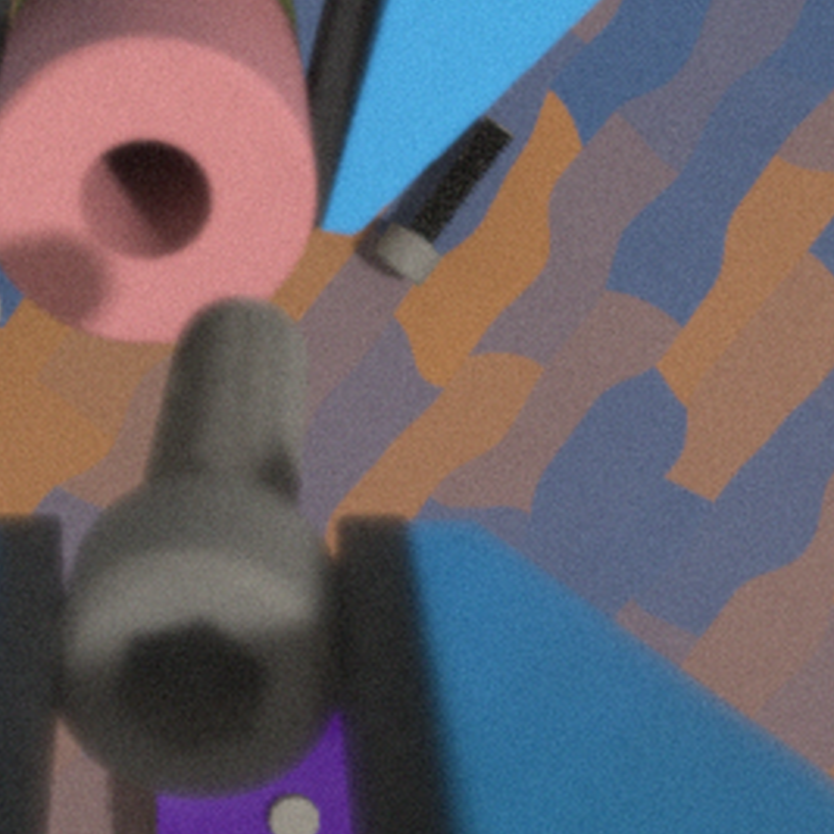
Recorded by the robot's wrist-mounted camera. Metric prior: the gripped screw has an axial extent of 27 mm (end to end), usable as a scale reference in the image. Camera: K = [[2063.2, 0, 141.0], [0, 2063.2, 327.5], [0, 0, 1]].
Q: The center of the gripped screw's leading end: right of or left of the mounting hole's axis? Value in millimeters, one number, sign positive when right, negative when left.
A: 4.5

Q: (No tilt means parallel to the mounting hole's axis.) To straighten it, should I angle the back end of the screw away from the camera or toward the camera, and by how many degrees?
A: Away from the camera, 7 degrees

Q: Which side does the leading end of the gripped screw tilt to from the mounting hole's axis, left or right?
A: right

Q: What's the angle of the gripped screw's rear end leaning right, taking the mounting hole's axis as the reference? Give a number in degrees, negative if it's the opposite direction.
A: -5

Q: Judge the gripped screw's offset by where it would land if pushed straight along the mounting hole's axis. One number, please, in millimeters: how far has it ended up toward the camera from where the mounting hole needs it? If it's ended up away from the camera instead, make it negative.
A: -0.8 mm

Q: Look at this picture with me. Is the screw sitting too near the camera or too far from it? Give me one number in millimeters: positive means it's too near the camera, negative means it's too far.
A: -0.8 mm

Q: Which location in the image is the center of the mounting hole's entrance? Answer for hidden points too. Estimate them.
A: (146, 200)

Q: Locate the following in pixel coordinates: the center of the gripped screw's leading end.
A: (241, 355)

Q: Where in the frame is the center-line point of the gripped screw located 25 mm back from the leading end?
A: (195, 656)

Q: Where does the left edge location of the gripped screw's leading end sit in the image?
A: (175, 353)

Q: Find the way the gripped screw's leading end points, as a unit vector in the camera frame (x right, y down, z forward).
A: [0.11, -0.38, 0.92]

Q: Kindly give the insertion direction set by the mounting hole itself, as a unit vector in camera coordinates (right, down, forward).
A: [0.02, -0.48, 0.87]

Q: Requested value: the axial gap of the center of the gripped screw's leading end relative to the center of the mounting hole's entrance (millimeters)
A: 14.1 mm

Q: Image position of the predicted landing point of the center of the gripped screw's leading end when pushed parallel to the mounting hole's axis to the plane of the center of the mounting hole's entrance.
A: (236, 215)

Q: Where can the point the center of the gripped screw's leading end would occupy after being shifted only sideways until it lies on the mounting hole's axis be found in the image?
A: (139, 338)

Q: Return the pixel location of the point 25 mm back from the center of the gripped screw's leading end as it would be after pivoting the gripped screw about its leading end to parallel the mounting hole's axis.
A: (256, 729)
